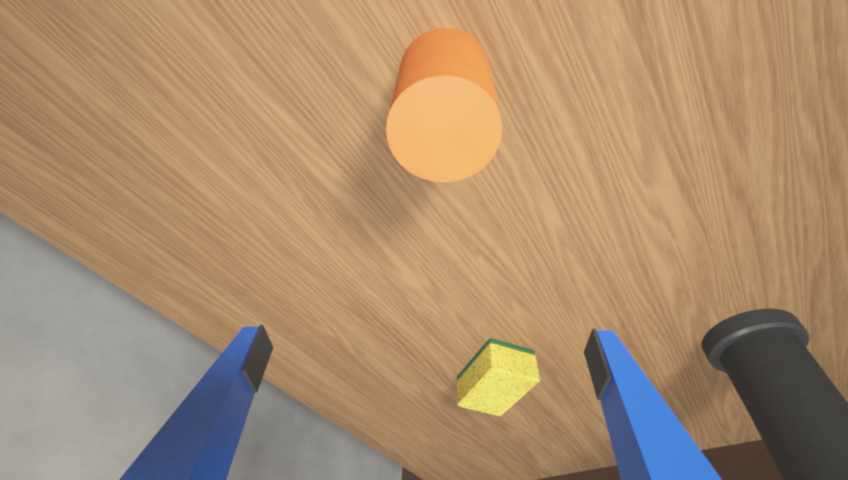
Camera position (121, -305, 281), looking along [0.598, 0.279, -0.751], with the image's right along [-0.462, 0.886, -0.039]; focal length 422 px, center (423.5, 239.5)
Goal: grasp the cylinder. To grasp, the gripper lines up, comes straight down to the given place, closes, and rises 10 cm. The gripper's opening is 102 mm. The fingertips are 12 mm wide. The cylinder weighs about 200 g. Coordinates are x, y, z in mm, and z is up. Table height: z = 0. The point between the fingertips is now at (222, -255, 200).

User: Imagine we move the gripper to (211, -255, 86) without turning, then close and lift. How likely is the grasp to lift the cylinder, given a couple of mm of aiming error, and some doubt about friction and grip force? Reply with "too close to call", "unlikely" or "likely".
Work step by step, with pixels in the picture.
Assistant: Open fingertips: (345, 140) and (546, 138)
Their height above the table: 86 mm
Way in: clear.
Between the pads: nothing. They close 6 mm short of it.
Answer: unlikely

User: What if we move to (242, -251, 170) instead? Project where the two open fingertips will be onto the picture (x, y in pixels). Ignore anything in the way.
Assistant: (289, 303) and (541, 305)

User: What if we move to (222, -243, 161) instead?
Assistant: (329, 265) and (587, 266)
